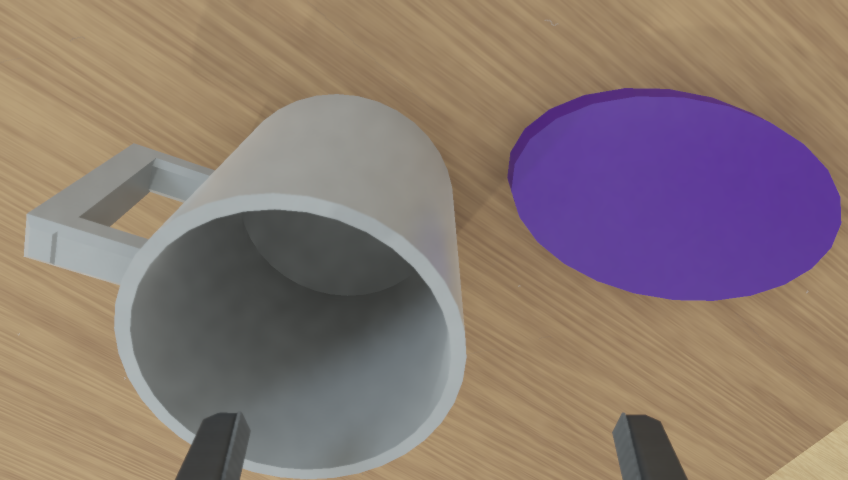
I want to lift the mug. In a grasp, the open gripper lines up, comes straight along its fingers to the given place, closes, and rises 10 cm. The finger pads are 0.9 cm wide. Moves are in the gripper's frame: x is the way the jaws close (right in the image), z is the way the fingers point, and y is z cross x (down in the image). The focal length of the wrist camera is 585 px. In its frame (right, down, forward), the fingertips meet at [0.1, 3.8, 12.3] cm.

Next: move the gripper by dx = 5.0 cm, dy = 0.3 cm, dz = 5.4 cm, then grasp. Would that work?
No
